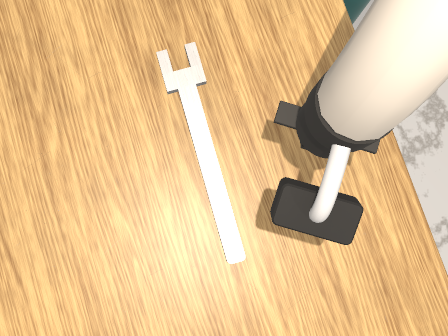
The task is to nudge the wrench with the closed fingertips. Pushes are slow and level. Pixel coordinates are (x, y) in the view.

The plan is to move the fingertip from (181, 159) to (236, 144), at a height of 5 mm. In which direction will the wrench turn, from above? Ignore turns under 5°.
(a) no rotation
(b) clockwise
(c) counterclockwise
c
